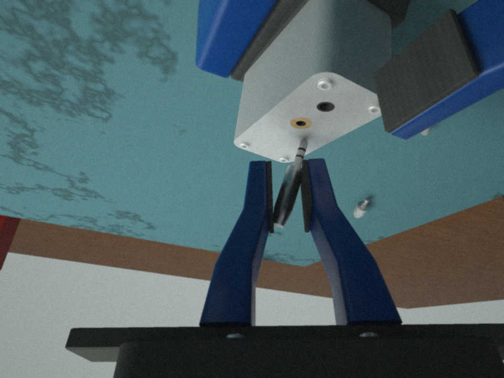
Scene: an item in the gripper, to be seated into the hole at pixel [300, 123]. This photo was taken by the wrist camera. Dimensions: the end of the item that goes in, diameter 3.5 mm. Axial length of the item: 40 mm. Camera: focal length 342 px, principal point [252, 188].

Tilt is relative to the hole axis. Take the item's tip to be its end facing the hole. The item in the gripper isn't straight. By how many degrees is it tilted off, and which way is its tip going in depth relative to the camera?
3°, tip away from the camera
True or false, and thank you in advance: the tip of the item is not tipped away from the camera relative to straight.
False
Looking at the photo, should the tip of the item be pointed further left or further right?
It should be pointed further left.
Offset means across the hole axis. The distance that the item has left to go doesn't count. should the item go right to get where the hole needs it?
no
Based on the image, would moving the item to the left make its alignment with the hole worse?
No
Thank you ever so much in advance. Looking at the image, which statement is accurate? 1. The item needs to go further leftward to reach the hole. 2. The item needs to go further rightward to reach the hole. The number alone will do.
1
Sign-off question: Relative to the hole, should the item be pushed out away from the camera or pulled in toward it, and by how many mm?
In toward the camera, 14.4 mm
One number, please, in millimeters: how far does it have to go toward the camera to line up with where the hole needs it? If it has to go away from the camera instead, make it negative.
+14.4 mm
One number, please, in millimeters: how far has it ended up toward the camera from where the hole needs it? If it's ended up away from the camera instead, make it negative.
-14.4 mm
